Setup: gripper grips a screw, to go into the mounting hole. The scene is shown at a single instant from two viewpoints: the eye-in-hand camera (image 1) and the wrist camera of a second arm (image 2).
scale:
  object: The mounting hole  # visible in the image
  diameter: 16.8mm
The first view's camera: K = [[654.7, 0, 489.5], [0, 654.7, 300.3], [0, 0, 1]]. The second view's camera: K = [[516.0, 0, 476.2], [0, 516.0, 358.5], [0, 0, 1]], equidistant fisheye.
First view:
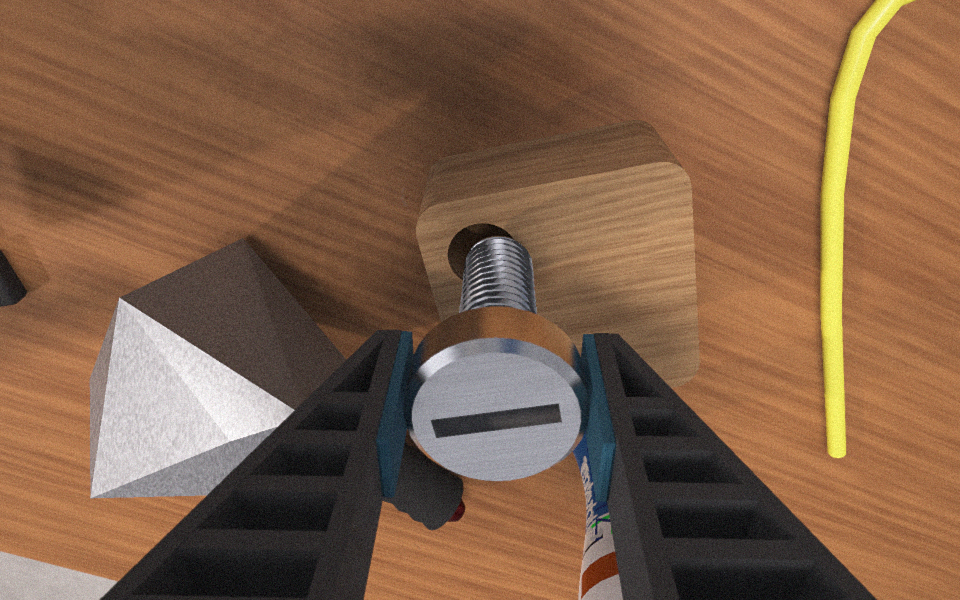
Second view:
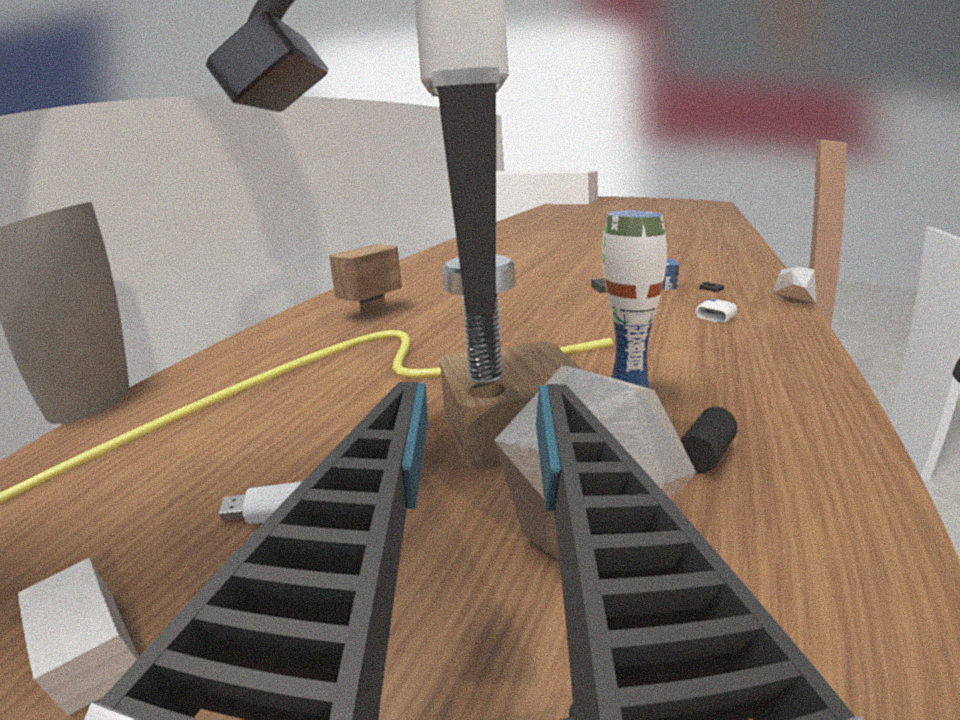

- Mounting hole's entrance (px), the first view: (483, 255)
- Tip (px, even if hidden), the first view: (498, 265)
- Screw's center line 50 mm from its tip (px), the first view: (496, 408)
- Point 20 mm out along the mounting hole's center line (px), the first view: (482, 299)
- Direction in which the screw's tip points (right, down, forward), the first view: [0.02, -0.52, 0.85]
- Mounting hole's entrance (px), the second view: (486, 389)
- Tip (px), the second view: (485, 376)
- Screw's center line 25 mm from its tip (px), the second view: (482, 324)
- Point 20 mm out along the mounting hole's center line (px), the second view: (484, 348)
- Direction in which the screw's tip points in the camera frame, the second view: [0.06, 0.92, 0.40]
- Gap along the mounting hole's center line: 0.0052 m
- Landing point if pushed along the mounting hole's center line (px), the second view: (486, 386)
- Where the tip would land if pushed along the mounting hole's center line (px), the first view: (498, 254)
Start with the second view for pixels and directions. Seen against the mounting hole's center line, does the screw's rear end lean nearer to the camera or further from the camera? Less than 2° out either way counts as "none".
none
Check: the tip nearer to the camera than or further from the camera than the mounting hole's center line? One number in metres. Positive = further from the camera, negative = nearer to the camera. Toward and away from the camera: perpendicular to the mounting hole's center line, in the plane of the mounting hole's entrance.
+0.0036
